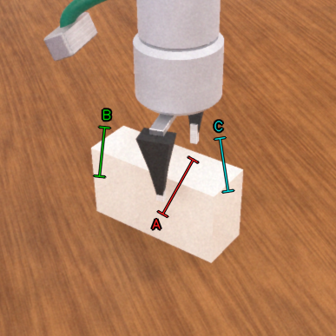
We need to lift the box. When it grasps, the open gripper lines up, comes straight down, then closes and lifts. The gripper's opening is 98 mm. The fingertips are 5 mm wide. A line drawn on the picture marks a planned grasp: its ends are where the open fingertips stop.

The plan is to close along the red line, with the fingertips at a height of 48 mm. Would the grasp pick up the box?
Yes.
